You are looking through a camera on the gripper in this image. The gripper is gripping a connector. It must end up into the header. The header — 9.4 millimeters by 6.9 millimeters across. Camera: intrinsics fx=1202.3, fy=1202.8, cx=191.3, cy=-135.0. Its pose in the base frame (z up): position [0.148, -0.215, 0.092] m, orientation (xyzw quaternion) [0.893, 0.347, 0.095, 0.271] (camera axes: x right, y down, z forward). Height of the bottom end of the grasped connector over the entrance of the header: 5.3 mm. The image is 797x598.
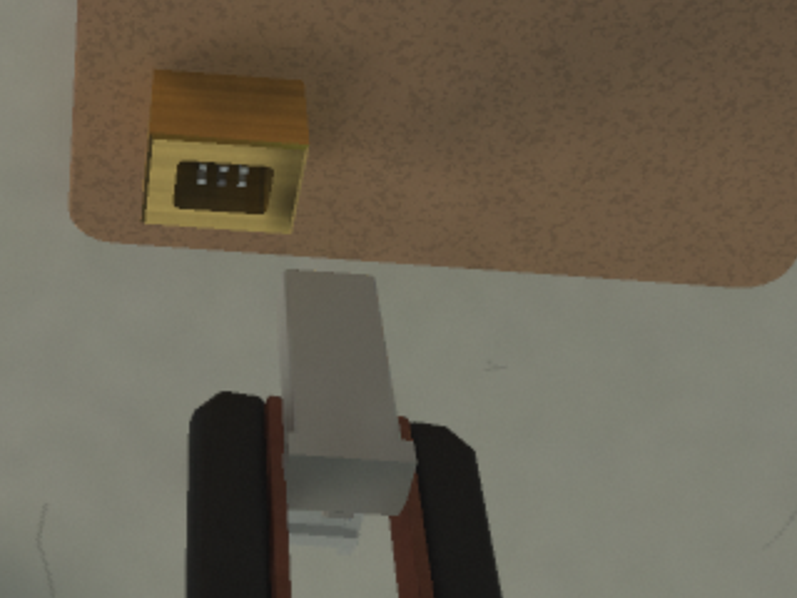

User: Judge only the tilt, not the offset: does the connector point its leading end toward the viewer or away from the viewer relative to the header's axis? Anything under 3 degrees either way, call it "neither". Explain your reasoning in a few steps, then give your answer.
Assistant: Leading end at (324, 293)
20 mm back along its center line: (346, 483)
If it were straight, that would be at (342, 496)
The difference has a component of 12.0 px toward the viewer
At about 6.61 px/mm, that's 12.0 / 6.61 = 1.8 mm
Its back end leans asin(1.8 / 20) = 5° that way, so its leading end points away from the viewer
So: away
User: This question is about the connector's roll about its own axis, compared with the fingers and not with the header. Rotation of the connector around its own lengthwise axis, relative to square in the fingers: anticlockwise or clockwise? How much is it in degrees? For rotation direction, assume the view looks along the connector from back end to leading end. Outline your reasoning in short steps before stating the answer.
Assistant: Across its leading end, its midline runs from (278, 290) to (370, 297)
Square in the fingers, that would run from (280, 285) to (368, 301)
So it's rolled about 8° anticlockwise
So: anticlockwise, 8 degrees
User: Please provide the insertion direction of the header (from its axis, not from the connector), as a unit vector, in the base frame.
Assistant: [0.00, 0.00, -1.00]
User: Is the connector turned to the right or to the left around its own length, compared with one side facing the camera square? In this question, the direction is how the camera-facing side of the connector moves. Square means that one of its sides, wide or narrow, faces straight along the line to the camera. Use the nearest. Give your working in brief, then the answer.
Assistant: Across its leading end, its midline runs from (278, 290) to (370, 297)
Square to the camera, that would run from (278, 297) to (370, 289)
So it's rolled about 13° to the right
So: right
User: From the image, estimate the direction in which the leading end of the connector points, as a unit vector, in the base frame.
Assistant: [0.05, -0.08, -1.00]
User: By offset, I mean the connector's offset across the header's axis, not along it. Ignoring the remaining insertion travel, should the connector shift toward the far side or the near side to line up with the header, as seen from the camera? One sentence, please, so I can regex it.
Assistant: It should shift toward the near side.
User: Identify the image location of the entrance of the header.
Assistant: (222, 188)
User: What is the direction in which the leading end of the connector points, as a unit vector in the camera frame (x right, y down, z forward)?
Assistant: [0.01, -0.47, 0.88]
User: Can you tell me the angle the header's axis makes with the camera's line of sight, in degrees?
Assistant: 48 degrees
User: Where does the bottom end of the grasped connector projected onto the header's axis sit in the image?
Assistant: (223, 231)
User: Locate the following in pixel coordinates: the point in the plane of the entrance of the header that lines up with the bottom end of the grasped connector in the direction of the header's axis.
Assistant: (320, 249)
